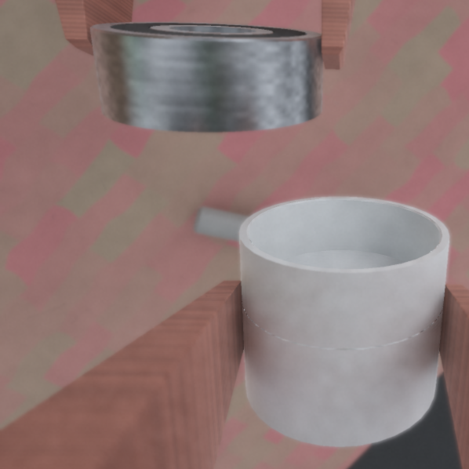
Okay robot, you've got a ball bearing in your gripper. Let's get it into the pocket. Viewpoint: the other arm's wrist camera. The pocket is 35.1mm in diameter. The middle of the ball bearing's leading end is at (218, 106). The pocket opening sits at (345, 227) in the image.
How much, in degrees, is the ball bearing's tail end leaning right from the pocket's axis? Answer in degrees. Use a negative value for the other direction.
+0.2

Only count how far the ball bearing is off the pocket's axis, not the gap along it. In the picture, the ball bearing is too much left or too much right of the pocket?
Too much left

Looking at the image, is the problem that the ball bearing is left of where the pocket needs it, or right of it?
It's left of it.

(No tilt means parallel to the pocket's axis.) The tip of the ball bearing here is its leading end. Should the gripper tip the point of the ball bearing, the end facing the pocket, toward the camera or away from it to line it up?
Toward the camera
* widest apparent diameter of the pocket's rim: 192 px
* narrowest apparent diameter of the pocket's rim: 69 px
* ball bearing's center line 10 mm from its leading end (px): (214, 43)
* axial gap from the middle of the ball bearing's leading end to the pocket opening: 21.8 mm
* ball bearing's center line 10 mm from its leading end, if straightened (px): (214, 43)
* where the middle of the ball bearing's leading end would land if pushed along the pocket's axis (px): (224, 229)
